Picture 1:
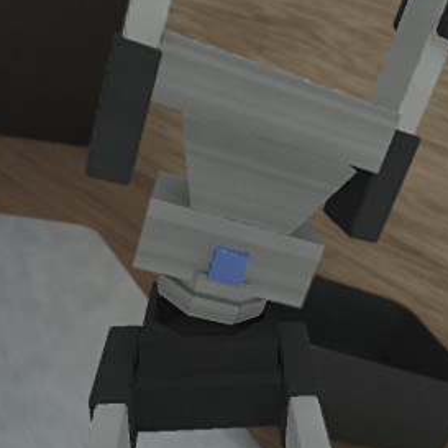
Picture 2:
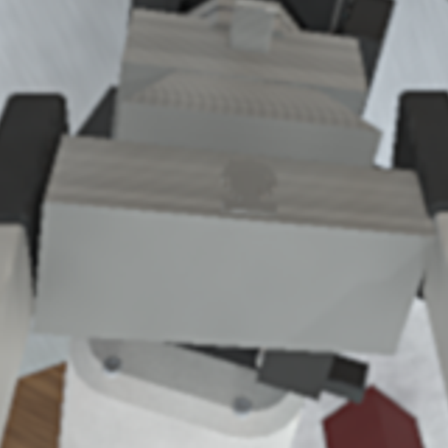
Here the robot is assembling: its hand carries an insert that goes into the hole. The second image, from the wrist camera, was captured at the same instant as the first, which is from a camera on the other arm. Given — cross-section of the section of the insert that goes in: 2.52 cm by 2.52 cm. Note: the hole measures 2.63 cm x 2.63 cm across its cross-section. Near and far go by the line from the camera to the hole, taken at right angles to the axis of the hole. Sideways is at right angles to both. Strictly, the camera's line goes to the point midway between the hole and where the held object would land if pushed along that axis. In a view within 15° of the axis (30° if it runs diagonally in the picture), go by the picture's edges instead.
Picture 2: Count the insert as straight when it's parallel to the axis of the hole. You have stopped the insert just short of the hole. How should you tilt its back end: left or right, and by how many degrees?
Left, 16°
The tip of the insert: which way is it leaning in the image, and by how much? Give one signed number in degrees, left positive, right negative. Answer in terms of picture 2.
16°
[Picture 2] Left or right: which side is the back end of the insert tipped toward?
Right
